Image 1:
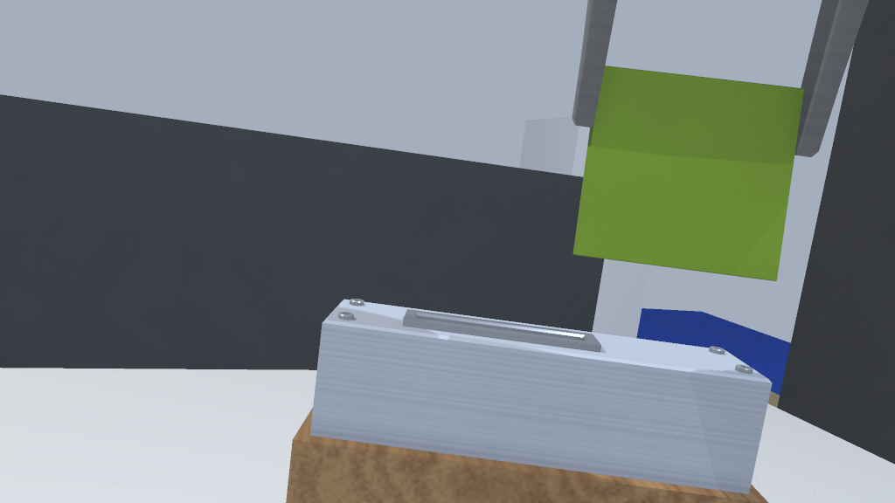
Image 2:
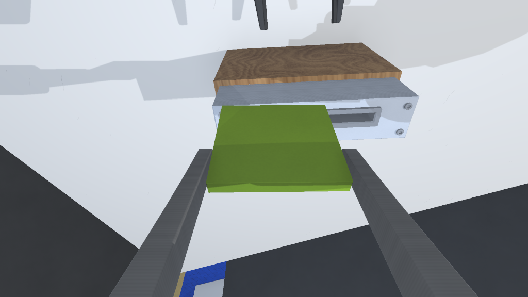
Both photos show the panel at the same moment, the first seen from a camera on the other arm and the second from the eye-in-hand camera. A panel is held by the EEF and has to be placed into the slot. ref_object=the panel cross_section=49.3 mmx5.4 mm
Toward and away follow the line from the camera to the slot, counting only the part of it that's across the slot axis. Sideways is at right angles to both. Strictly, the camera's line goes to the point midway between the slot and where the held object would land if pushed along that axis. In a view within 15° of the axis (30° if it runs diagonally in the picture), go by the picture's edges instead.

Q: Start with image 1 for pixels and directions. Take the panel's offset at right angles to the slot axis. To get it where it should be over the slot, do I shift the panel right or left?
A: left
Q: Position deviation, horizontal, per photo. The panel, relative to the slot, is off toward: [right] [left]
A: Right
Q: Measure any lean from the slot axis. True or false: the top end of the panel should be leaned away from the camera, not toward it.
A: False
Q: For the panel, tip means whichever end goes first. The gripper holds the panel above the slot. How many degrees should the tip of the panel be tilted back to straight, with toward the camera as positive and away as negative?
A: -6°
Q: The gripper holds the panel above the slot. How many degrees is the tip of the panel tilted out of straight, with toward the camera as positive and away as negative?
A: +6°
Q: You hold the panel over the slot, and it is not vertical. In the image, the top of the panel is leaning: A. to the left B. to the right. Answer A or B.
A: A
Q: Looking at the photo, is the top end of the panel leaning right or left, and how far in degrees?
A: Left, 2°
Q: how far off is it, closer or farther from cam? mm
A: closer, 13.2 mm
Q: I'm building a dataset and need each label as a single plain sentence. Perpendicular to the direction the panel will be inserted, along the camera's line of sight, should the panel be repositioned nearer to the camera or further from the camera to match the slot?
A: It should be repositioned further from the camera.
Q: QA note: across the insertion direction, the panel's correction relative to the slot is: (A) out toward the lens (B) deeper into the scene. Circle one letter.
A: B
